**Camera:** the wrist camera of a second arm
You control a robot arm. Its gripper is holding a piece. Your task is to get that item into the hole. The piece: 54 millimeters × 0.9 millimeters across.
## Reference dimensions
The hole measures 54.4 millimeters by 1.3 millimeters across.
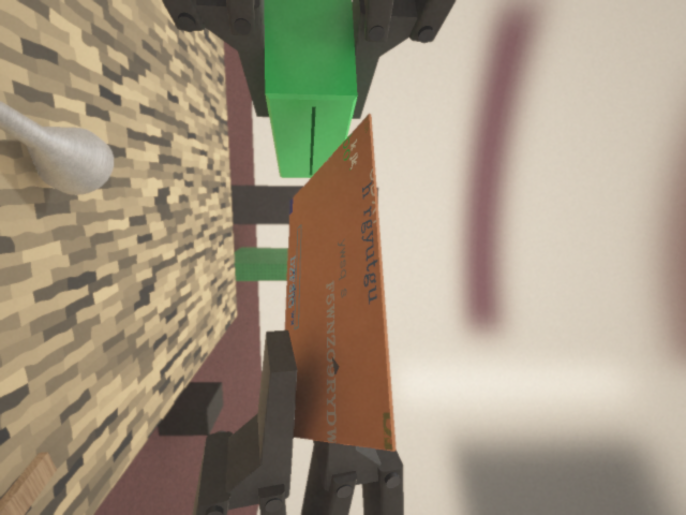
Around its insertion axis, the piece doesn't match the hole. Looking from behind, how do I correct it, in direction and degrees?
Counter-clockwise by 27°

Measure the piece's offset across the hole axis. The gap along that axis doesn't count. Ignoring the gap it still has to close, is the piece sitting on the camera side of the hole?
Yes

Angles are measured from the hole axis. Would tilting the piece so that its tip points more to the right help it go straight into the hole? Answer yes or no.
no

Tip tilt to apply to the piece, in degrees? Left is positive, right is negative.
+2°

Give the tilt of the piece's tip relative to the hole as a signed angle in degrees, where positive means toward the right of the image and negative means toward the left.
+2°

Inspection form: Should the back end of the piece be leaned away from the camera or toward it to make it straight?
The back end should be leaned 14° away from the camera.

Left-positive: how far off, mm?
-4.2 mm

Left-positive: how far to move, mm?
4.2 mm

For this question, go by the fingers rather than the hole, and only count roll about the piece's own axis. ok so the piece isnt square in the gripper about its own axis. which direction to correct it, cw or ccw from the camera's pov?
ccw

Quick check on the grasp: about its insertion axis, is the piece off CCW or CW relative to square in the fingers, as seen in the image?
CW

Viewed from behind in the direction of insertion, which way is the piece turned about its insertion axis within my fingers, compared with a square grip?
Clockwise
